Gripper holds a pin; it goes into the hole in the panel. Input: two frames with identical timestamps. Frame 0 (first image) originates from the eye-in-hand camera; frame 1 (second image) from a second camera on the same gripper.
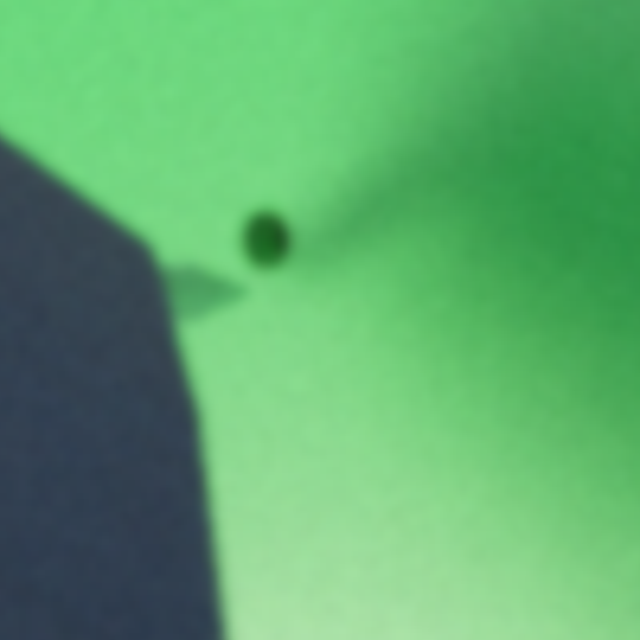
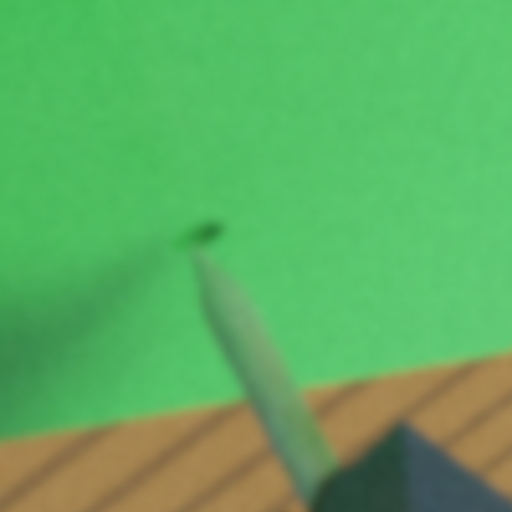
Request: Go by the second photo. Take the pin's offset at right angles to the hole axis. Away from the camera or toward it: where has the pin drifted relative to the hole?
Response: Toward it
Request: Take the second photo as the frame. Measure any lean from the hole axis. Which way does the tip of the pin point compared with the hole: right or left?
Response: Left
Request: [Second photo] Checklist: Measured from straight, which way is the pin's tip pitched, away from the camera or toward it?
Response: The tip is pitched 3° toward the camera.
